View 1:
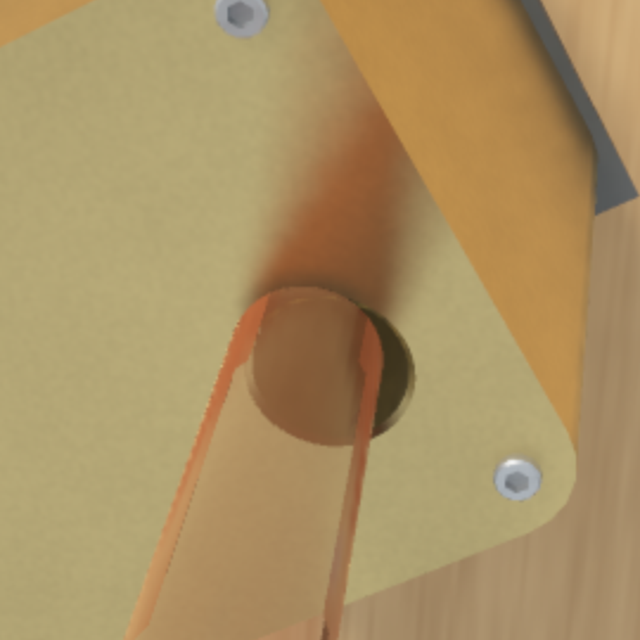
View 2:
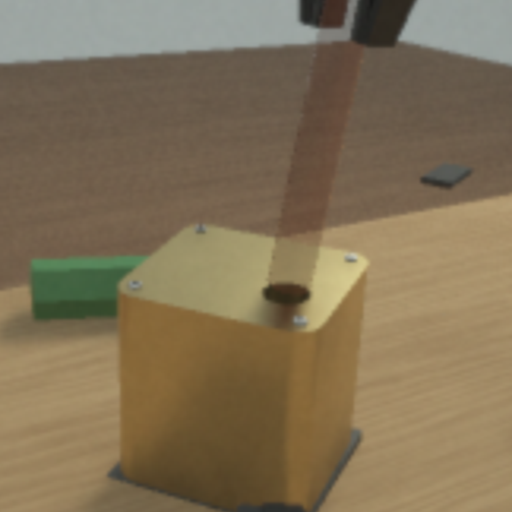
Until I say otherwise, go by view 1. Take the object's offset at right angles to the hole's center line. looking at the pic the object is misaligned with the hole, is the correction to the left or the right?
to the right

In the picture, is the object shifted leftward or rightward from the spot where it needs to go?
It's shifted leftward.

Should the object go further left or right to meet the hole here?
right

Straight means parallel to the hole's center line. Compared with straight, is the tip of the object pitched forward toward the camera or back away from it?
The tip is pitched back away from the camera.

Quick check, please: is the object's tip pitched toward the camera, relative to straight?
No

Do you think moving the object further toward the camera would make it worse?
Yes

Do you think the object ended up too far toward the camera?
Yes
